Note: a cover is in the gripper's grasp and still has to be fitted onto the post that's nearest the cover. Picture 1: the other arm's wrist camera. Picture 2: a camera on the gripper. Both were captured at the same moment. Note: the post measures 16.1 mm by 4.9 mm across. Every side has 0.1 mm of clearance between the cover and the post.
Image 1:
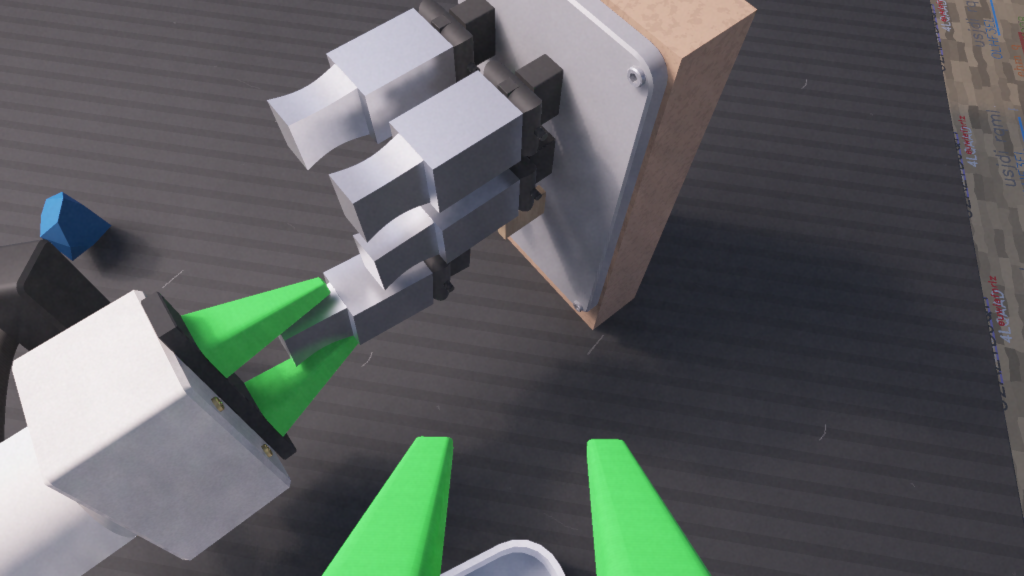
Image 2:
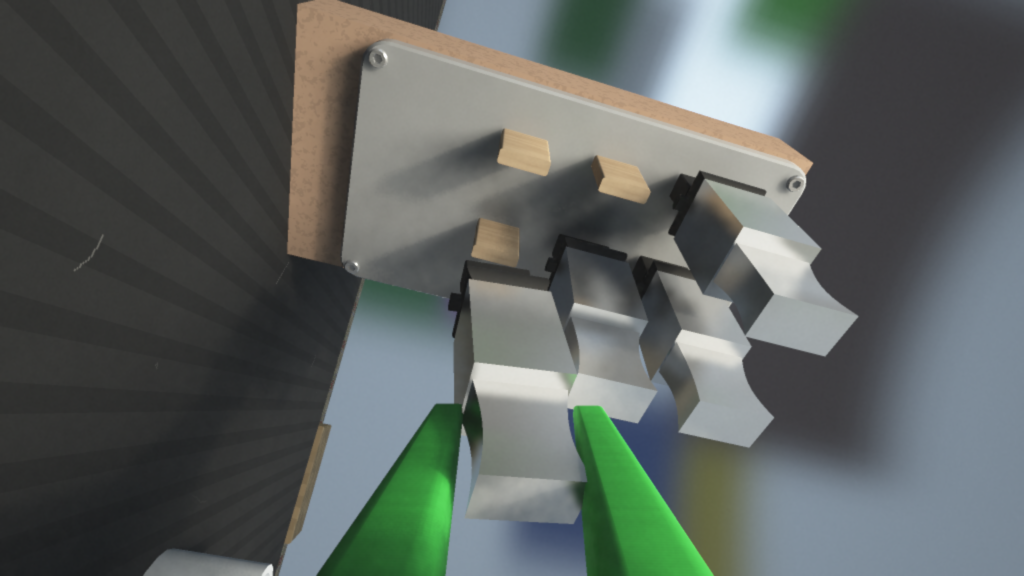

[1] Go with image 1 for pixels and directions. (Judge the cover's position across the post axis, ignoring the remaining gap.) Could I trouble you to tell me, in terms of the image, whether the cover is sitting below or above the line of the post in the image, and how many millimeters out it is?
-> Above, 2 mm

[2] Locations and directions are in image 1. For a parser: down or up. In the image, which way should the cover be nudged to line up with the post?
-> down

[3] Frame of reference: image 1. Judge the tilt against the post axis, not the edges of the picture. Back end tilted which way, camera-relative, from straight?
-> Toward the camera.

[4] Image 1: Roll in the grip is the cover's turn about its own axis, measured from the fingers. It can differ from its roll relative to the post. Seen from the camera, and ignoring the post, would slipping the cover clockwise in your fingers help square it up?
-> No

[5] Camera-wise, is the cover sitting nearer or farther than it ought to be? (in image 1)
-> farther

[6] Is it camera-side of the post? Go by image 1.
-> No.
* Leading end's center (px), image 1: (464,244)
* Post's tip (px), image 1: (501,226)
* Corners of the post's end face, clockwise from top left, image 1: (498,211), (505,219), (505,240), (498,232)
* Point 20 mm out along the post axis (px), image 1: (462,252)
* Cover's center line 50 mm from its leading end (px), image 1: (353,303)
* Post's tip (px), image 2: (495,256)
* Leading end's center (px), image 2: (494,277)
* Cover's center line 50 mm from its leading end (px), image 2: (512,390)
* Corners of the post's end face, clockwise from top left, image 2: (474,244), (519,256), (515,267), (470,256)
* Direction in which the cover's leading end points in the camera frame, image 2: [-0.11, -0.53, 0.84]
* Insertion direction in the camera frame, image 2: [0.02, -0.55, 0.83]
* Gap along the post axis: 17 mm
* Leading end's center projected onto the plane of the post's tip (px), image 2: (497,250)
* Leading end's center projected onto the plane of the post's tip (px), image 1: (498,221)

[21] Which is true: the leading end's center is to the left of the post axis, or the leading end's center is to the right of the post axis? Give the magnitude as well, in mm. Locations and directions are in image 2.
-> 0 mm

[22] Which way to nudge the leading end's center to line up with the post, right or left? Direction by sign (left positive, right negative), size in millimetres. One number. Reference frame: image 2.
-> 0
